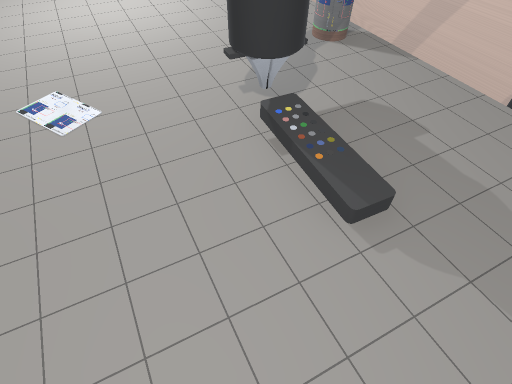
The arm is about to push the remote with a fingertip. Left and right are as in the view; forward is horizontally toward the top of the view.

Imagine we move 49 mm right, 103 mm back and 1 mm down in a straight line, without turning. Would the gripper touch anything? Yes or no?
Yes
